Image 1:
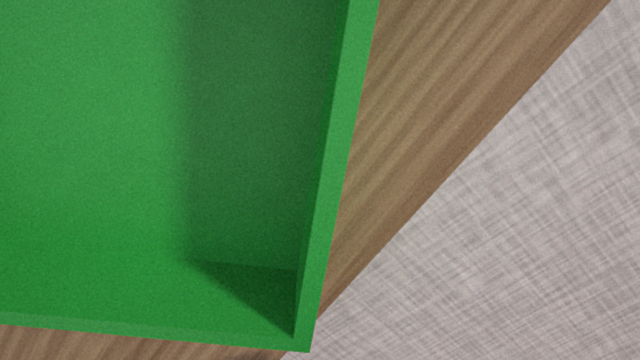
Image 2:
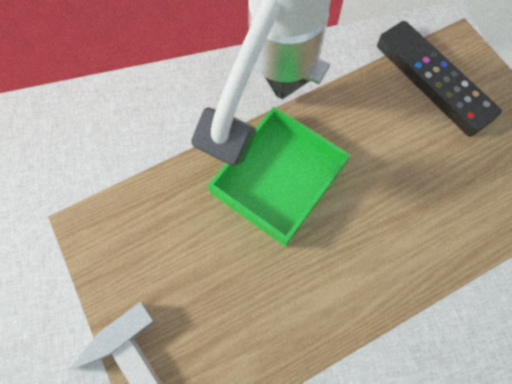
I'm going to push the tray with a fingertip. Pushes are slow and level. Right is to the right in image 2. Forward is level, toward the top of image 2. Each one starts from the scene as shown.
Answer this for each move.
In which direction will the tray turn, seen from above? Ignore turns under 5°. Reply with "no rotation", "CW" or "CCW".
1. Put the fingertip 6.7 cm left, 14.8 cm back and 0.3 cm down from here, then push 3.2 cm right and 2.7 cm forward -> no rotation
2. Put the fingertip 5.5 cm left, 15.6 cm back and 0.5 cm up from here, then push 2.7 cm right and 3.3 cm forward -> no rotation
